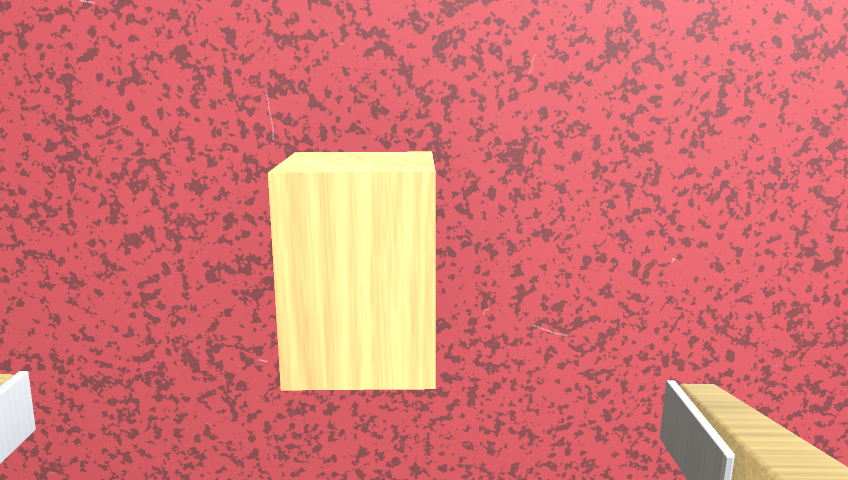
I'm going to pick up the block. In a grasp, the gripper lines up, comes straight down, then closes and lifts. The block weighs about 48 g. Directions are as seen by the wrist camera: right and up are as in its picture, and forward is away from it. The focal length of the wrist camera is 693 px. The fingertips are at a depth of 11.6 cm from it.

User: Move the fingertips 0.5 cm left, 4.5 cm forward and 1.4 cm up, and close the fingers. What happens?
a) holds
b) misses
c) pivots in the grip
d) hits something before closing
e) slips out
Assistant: b

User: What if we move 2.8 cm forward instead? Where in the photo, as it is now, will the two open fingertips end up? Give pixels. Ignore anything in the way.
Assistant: (108, 368) and (616, 375)
